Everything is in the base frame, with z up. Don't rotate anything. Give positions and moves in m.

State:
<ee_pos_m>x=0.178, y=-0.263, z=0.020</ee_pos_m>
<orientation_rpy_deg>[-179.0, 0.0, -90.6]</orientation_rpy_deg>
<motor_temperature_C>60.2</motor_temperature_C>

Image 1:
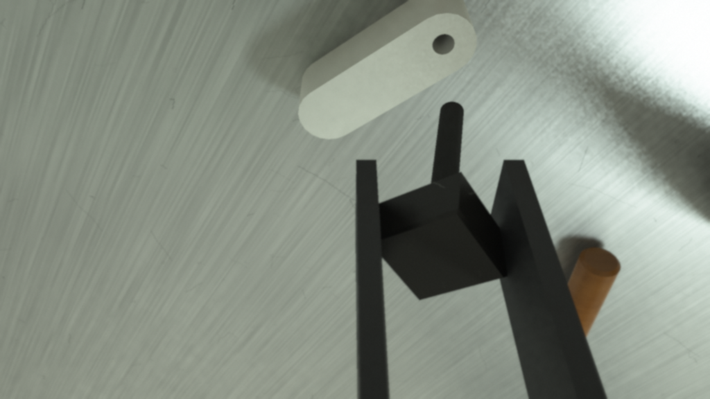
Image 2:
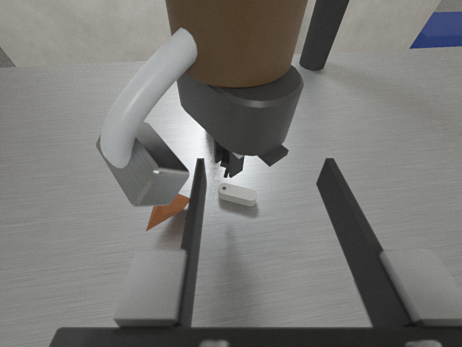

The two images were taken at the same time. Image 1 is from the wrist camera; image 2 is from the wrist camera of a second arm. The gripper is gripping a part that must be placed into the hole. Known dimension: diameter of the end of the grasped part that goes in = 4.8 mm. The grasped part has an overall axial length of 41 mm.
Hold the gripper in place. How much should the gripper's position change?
x=0.000, y=0.000, z=0.000
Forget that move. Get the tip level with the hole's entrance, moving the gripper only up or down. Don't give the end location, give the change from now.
x=0.000, y=0.000, z=-0.026
